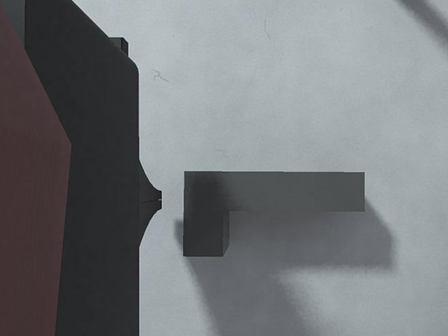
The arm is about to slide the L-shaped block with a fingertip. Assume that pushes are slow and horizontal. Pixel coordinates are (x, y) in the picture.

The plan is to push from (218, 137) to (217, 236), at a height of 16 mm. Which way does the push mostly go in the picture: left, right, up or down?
down

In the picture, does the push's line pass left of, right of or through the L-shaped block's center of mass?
Left of it

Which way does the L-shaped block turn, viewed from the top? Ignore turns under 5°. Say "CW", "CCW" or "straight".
CCW
